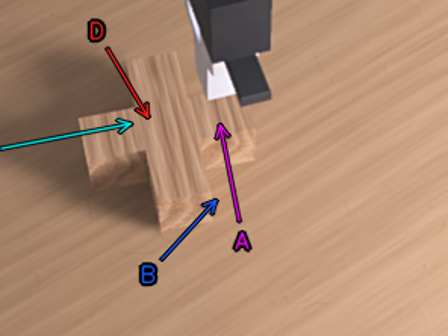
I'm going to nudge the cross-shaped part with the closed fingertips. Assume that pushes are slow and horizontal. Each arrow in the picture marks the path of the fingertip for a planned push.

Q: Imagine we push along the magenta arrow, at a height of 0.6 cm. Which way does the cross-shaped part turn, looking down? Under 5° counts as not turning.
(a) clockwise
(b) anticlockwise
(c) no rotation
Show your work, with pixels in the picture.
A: The push goes from (239, 220) to (220, 125).
In the picture, it goes mostly up.
The center of mass is at (168, 139). Projected to the push's height, it's at (169, 148).
The push's line passes right of the center of mass.
Pushing up, right of the center of mass, turns it counterclockwise.
Answer: b
